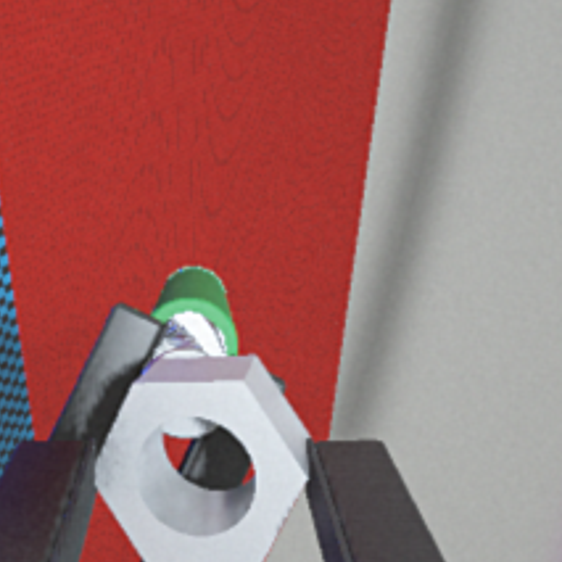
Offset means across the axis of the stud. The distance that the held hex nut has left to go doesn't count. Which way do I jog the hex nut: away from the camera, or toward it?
toward

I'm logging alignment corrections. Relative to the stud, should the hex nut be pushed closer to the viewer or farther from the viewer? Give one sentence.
It should be pushed closer to the viewer.

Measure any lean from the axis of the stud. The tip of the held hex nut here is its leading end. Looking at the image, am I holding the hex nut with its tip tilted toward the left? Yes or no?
No

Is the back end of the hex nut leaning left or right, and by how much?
Left, 12°

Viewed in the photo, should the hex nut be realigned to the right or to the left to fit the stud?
Left
